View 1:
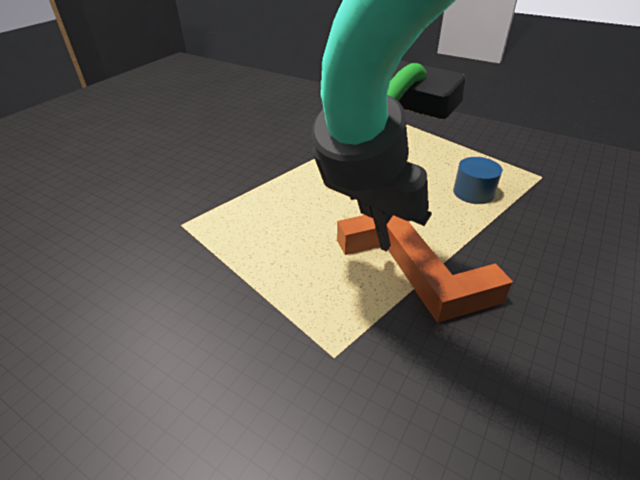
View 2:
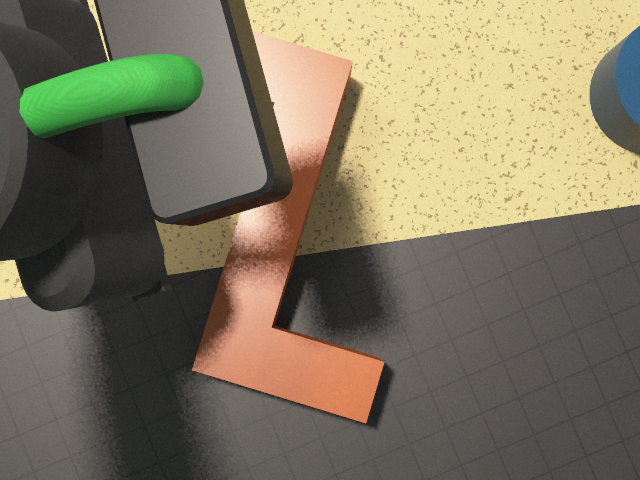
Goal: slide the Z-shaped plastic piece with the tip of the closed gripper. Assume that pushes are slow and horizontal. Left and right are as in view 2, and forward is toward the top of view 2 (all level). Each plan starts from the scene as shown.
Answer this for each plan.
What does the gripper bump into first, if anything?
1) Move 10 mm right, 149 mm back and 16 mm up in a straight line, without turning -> The Z-shaped plastic piece
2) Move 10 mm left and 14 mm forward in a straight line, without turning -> Nothing
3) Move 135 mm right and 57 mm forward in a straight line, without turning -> The Z-shaped plastic piece
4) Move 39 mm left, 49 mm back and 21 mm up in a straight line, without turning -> Nothing
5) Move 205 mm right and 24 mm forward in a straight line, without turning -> The Z-shaped plastic piece
